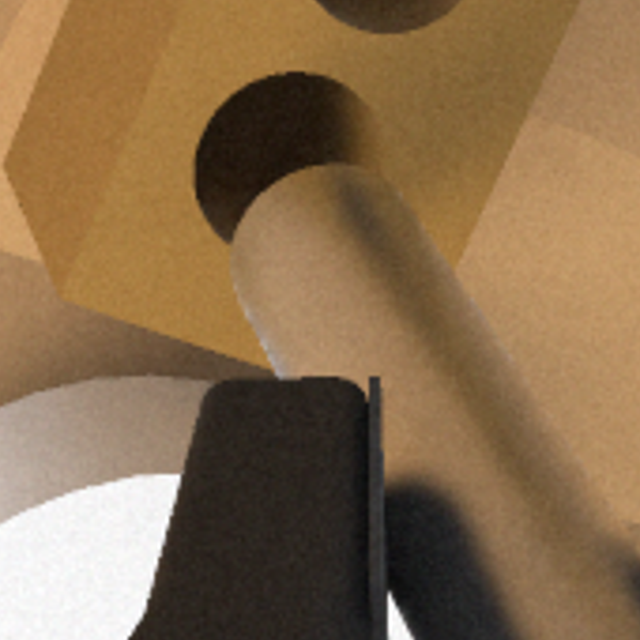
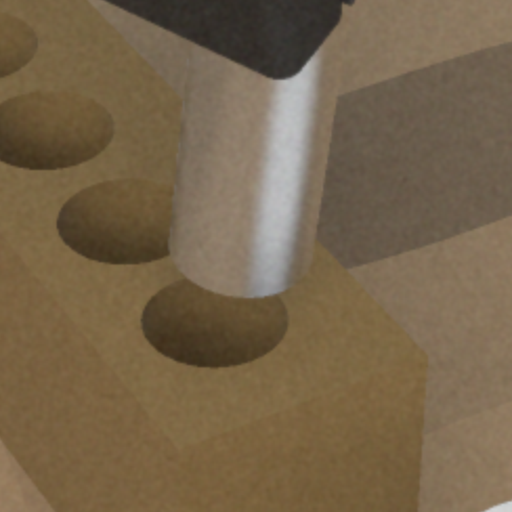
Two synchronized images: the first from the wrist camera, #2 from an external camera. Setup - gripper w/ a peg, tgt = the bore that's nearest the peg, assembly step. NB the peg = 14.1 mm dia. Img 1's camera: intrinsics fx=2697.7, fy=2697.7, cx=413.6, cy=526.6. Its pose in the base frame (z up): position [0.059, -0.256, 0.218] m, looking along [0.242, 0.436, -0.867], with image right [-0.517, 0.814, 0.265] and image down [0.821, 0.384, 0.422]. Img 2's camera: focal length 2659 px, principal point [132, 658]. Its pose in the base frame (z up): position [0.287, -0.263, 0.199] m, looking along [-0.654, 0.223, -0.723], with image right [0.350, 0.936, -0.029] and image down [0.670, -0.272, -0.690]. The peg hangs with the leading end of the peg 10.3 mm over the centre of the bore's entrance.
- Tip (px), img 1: [324, 254]
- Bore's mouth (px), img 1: [290, 168]
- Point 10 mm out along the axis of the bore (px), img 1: [322, 211]
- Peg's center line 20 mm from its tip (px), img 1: [401, 384]
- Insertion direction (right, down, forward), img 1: [-0.26, -0.42, 0.87]
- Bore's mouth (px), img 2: [214, 320]
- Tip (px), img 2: [240, 249]
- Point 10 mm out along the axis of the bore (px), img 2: [214, 240]
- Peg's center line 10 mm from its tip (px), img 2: [250, 168]
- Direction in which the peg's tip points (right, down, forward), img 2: [-0.07, 0.65, 0.75]
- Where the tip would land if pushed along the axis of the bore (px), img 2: [240, 331]
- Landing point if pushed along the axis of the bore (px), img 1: [292, 208]
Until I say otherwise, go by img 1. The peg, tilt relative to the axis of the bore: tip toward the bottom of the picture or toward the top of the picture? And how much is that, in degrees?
6° up
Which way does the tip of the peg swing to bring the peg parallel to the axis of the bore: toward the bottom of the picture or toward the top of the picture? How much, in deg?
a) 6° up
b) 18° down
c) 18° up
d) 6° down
d
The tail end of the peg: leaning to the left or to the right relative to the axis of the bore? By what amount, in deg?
1° right
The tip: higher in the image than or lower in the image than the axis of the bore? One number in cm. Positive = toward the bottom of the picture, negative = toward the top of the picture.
0.32
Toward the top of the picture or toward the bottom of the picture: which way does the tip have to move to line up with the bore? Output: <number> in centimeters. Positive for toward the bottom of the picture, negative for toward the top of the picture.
-0.32
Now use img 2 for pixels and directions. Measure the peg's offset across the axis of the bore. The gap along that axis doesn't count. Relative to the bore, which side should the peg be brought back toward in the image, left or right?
Left
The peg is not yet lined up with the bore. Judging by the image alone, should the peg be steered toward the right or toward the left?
Toward the left
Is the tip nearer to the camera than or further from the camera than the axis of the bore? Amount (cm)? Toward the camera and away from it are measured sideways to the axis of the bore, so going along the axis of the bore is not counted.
0.18 cm nearer
